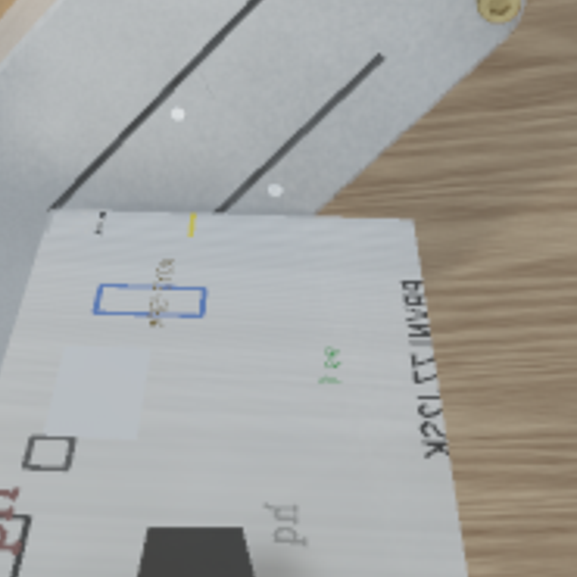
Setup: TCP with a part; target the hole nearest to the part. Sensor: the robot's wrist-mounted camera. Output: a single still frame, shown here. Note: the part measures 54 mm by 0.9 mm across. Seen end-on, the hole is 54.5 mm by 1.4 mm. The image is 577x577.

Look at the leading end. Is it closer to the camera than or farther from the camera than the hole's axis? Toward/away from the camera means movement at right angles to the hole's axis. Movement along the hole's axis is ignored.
Farther
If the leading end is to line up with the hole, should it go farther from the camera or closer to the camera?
Closer
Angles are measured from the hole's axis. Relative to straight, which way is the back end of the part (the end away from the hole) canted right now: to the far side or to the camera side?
Camera side
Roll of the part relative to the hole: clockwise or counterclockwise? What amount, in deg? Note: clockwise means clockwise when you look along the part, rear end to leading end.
Clockwise, 49°
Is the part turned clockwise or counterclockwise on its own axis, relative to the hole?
Clockwise
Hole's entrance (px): (257, 175)
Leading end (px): (229, 216)
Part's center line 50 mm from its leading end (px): (211, 444)
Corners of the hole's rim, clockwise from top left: (145, 277), (374, 57), (381, 63), (151, 282)
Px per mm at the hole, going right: 6.7
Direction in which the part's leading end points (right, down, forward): [0.09, -0.36, 0.93]
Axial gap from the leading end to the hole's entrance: 3.3 mm
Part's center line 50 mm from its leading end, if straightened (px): (195, 455)
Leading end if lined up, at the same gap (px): (256, 187)
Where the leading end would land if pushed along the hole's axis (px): (231, 204)
